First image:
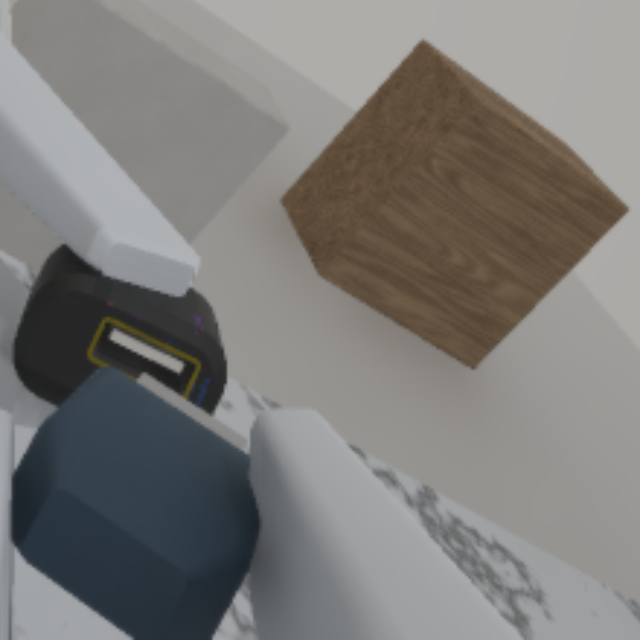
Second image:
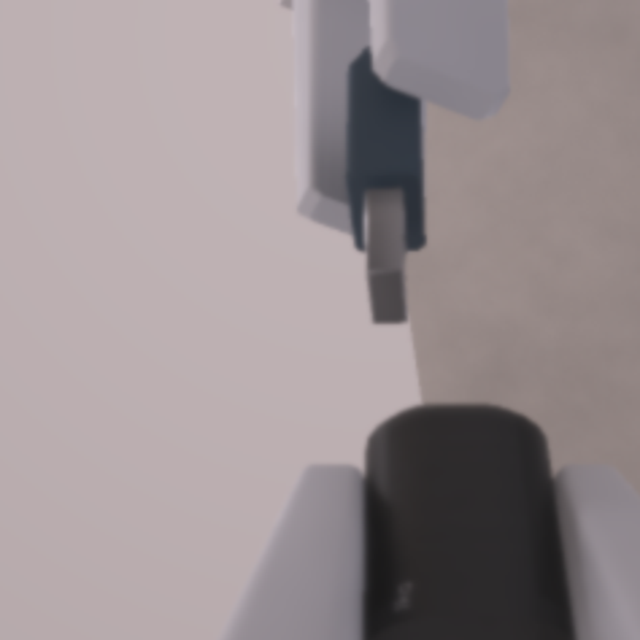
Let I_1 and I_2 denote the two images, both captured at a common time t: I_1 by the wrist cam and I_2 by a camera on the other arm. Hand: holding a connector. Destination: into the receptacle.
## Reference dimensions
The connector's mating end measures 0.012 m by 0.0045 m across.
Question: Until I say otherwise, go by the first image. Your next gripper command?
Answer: Swing the connector's tail end 11° right and 6° away from the camera, pivoting on its leading end. Twist it 3° counterclockwise, as seen from its tail end. Move the connector 4.0 mm left and 2.3 mm away from the camera. Then push it straight in.
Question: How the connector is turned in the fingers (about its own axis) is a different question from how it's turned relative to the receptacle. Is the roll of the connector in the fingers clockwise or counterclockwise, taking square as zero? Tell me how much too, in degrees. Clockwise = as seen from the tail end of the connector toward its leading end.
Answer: Clockwise, 29°
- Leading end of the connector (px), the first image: [184, 424]
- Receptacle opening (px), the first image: [143, 360]
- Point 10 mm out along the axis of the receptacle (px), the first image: [144, 388]
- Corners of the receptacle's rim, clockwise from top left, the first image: [106, 320], [197, 364], [180, 400], [90, 355]
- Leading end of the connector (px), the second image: [387, 299]
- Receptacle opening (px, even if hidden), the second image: [429, 495]
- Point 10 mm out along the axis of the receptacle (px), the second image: [426, 409]
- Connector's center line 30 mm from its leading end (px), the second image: [386, 107]
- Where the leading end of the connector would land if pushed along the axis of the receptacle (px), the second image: [388, 510]
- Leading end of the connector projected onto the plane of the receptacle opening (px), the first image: [175, 339]
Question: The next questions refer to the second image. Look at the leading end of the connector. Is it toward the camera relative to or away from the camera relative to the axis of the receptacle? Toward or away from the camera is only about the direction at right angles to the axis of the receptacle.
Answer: Away
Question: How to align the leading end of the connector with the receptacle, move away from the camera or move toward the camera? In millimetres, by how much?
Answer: Toward, 2.3 mm
